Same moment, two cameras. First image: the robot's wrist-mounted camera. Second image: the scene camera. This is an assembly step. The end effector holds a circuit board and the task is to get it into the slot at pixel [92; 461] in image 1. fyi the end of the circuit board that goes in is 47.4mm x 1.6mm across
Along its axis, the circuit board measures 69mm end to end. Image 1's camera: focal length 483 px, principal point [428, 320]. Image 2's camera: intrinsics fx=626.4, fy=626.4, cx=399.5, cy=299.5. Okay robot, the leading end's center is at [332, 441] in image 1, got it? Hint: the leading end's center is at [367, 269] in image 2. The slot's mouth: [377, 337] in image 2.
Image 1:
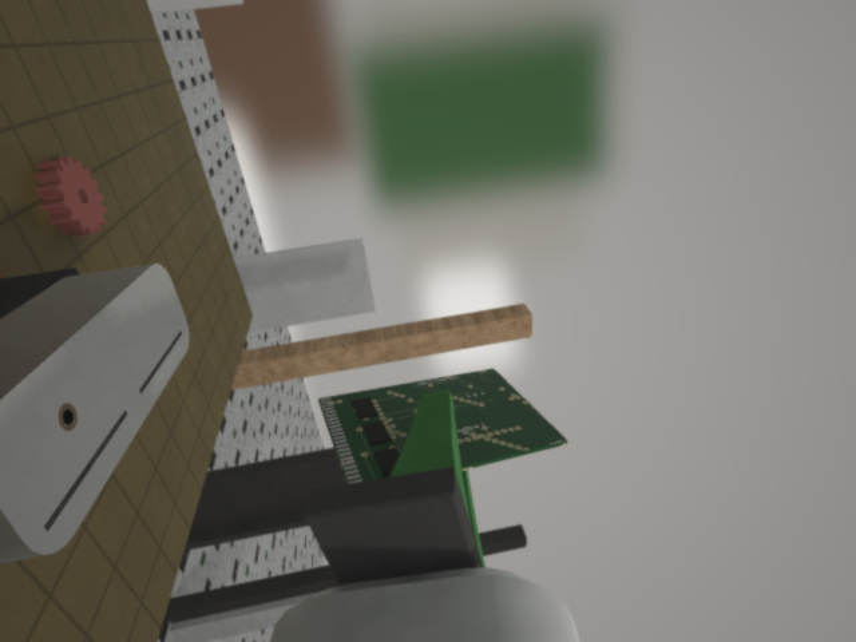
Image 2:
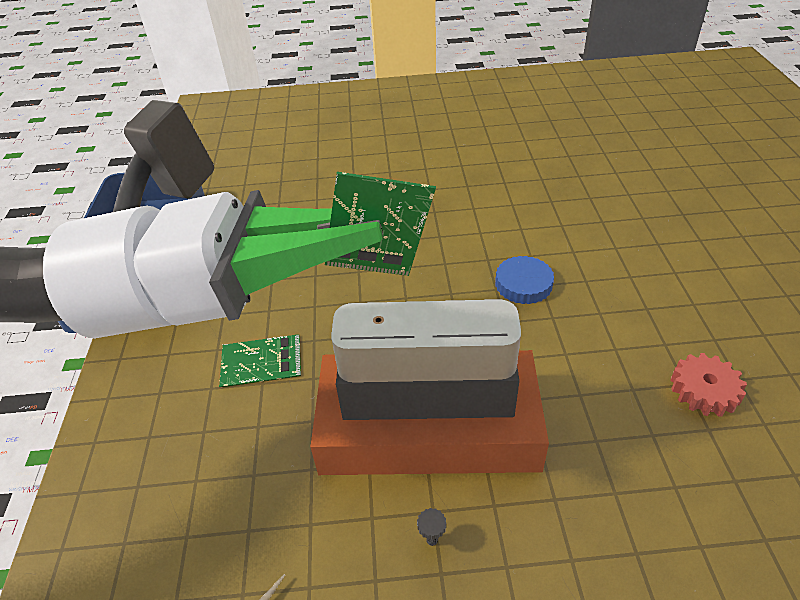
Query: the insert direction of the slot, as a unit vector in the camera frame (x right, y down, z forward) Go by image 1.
[-0.98, 0.17, -0.09]
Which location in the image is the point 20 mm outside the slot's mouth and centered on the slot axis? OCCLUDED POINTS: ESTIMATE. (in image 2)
[375, 316]
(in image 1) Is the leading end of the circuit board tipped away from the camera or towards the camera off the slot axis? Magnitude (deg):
16° towards
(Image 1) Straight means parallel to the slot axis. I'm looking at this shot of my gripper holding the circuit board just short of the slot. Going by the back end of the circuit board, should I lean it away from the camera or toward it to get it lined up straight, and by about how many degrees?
Toward the camera, 16°
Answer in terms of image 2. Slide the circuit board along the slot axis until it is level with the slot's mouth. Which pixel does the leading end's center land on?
[376, 347]
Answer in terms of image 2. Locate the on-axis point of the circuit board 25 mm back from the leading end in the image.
[373, 240]
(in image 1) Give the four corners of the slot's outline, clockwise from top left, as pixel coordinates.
[125, 409], [127, 414], [47, 532], [43, 526]
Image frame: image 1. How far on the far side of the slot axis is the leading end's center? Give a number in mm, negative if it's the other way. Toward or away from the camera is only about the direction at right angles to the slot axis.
+5
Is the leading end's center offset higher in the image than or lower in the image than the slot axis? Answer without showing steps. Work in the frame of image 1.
lower
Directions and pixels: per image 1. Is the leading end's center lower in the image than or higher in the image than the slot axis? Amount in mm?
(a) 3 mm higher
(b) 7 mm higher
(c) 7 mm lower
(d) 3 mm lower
c
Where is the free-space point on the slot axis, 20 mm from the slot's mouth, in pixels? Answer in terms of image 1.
[165, 448]
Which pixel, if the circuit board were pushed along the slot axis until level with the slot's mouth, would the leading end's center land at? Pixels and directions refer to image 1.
[103, 485]
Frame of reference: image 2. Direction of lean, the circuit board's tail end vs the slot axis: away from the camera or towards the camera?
towards
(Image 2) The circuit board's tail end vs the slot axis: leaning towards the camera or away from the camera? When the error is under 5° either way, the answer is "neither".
towards
